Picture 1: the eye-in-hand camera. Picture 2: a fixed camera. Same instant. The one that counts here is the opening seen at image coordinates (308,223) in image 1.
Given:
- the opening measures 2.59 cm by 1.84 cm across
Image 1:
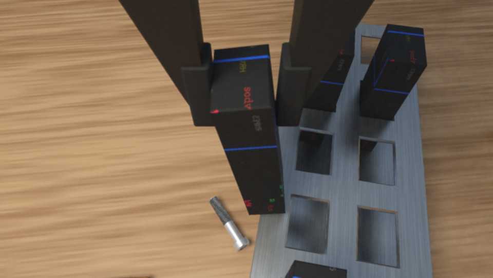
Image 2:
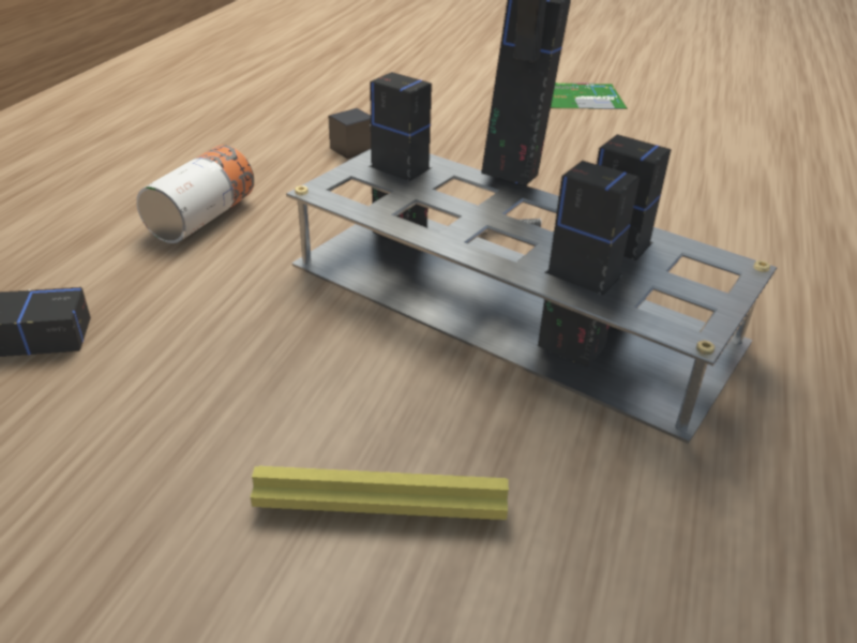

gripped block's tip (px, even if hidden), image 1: (266,190)
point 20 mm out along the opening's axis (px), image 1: (314,209)
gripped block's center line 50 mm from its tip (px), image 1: (254,138)
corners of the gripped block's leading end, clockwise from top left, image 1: (250,170), (281,168), (284,212), (250,214)
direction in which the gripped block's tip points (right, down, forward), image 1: [0.14, 0.52, 0.84]
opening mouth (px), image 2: (465,189)
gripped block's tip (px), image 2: (509,175)
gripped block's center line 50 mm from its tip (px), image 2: (526,76)
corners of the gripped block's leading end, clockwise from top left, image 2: (481,174), (493,165), (536,176), (526,185)
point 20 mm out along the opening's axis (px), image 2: (467,152)
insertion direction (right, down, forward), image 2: [-0.03, 0.80, 0.60]
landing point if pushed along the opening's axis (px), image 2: (509,180)
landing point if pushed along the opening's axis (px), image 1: (266,192)
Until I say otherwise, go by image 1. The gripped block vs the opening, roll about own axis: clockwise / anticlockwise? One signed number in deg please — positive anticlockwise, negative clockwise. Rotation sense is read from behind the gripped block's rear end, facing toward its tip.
+10
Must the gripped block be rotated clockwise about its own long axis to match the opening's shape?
yes
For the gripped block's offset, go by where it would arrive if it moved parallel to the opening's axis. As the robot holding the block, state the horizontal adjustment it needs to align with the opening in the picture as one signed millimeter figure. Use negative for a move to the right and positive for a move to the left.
-24 mm
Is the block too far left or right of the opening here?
left
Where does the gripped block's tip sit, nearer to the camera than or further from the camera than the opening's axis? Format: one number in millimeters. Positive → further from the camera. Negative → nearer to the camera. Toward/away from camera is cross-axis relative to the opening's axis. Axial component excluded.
+8
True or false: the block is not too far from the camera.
False
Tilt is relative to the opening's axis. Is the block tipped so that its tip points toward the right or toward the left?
Its tip points toward the right.
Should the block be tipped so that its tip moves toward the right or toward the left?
Its tip should move toward the left.
